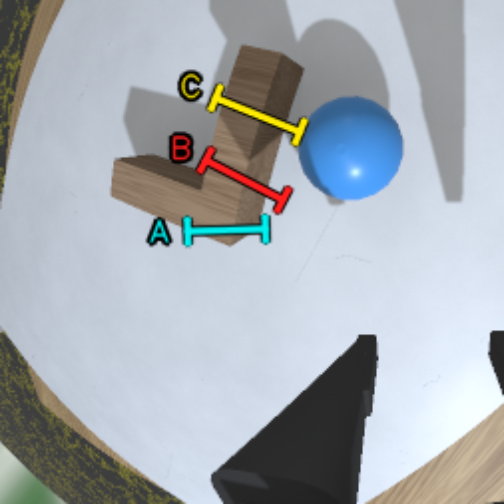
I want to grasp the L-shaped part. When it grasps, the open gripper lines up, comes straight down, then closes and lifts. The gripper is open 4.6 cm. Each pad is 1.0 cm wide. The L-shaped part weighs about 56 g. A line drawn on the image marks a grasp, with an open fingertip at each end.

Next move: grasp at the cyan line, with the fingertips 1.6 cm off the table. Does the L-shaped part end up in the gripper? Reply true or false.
false
